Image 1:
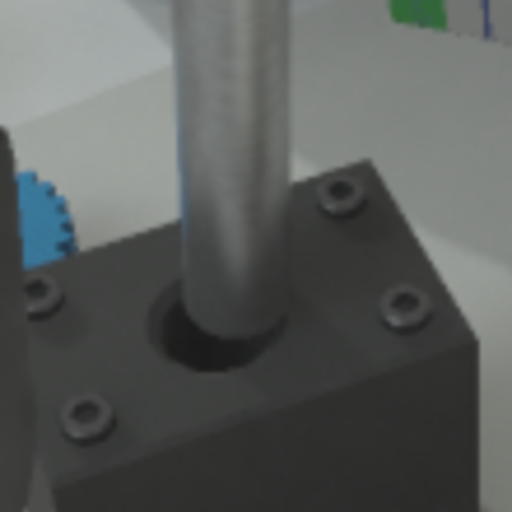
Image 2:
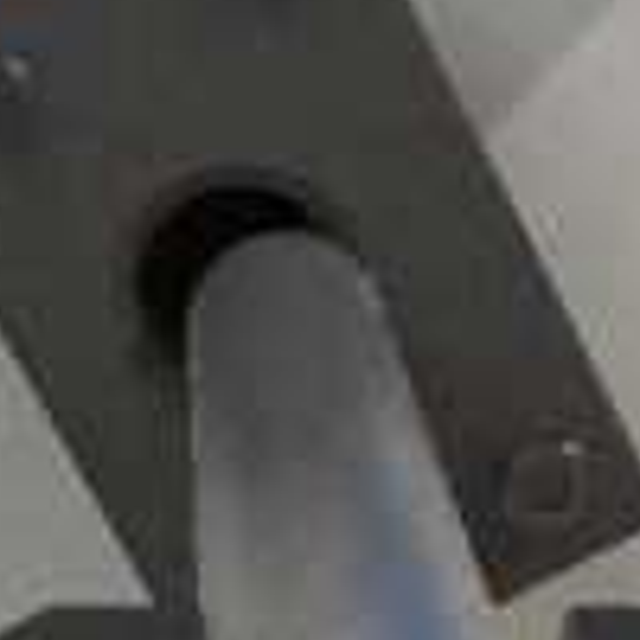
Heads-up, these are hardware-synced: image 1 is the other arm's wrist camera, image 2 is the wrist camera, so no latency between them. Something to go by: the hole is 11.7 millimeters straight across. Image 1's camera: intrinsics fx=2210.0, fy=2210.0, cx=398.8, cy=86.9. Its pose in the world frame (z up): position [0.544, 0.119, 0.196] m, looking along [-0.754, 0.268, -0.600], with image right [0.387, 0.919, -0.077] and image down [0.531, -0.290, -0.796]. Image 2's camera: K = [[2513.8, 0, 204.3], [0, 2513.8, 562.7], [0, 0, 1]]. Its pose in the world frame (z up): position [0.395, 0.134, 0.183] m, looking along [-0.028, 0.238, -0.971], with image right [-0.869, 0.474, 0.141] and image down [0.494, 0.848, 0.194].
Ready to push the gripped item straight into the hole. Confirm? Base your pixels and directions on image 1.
No. Tilt the gripped item's back end 3.6 degrees left and 2.3 degrees farther from the camera, pivoting on its tip. Move the gripped item 2.3 mm left and 1.9 mm closer to the camera. Then guide it straight in.
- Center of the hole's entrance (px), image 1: [216, 319]
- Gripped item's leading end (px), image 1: [237, 296]
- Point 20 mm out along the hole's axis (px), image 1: [198, 180]
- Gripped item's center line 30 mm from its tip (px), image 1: [232, 86]
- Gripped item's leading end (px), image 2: [285, 328]
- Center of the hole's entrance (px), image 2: [240, 293]
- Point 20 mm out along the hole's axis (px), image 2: [263, 355]
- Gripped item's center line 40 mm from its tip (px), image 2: [330, 558]
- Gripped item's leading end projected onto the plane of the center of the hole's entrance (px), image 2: [284, 326]
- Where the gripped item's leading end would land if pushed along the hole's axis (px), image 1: [237, 302]
